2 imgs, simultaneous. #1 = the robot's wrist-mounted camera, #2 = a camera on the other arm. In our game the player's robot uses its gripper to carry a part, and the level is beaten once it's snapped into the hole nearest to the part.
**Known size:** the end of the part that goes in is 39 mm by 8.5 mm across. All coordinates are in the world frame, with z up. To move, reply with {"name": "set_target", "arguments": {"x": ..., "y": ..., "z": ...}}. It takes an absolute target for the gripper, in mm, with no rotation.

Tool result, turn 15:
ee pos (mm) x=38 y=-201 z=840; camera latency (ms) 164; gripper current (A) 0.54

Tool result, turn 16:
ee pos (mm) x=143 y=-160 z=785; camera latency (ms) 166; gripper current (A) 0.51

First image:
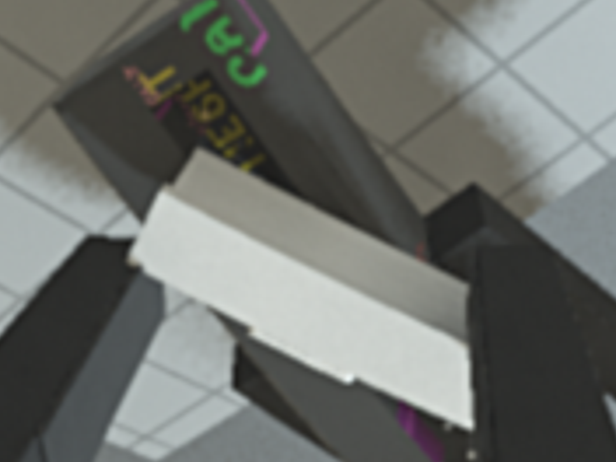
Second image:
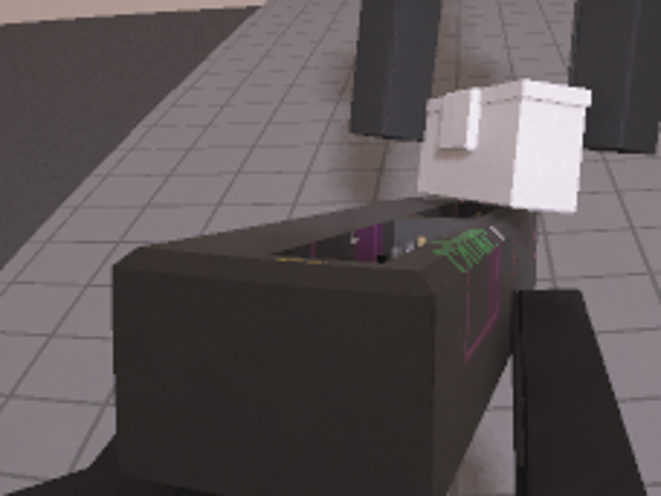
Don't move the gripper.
{"name": "set_target", "arguments": {"x": 143, "y": -160, "z": 785}}
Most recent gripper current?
0.51 A
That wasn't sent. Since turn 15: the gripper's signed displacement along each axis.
x=105 y=41 z=-55
